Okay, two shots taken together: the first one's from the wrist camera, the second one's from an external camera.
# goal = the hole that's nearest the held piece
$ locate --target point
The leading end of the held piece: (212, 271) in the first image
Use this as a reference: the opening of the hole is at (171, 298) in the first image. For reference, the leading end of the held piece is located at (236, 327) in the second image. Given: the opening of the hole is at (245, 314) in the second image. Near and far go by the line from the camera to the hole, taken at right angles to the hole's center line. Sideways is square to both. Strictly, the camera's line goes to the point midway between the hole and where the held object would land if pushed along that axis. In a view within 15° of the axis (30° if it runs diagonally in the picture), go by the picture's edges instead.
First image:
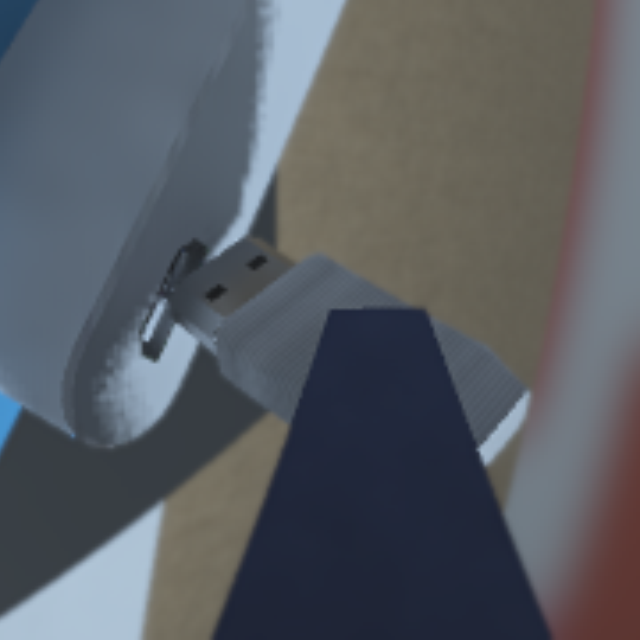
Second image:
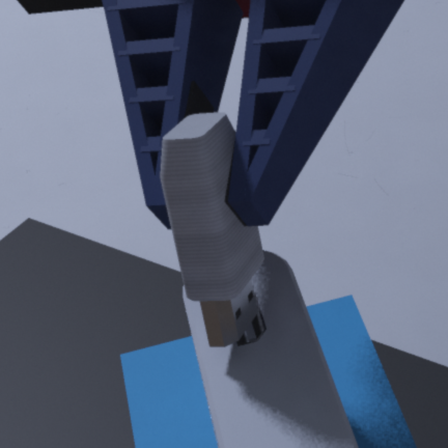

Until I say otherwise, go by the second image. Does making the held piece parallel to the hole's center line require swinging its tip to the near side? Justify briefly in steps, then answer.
Tip at (236, 327)
30 mm back along its center line: (202, 163)
If it were straight, that would be at (208, 186)
The difference has a component of 28.7 px to the far side
At about 3.54 px/mm, that's 28.7 / 3.54 = 8.1 mm
Its back end leans asin(8.1 / 30) = 16° that way, so its tip points to the near side
=> no
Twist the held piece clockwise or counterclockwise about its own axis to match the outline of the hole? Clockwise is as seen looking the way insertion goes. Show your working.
Across its tip, its midline runs from (224, 327) to (249, 327)
Matched to the hole, that would run from (223, 330) to (249, 324)
So it's rolled about 29° clockwise
=> counterclockwise
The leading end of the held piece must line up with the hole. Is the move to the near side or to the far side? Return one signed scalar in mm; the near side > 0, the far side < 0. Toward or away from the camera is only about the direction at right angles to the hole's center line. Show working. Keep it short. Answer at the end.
The second image: tip at (236, 327), hole at (245, 314)
The first image: tip at (212, 271), hole at (171, 298)
Let g be the gap along the axis, d the offset away from the second image's camera, and s the offset to the right in the second image
s ≈ -1.9 mm
In the second image it looks -1.9 mm out along the axis: 0.75 g + 0.66 d = -1.9
In the first image it looks -4.8 mm across the axis (down is positive): 0.99 d - 0.15 s = -4.8
Solving: g = 2.0 mm, d = -5.1 mm
=> -5.1
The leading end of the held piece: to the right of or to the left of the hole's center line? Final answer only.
left
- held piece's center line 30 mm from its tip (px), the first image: (432, 415)
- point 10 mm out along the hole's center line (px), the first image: (247, 327)
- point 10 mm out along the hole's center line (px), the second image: (236, 270)
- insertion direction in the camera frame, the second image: [0.08, 0.83, 0.56]
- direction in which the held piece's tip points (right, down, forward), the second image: [0.15, 0.94, 0.32]
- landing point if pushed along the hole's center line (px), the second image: (238, 336)
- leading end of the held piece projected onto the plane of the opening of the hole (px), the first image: (198, 265)
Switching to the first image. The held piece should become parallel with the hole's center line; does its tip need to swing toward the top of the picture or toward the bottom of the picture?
down
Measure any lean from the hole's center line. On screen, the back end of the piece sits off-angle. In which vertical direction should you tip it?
Up
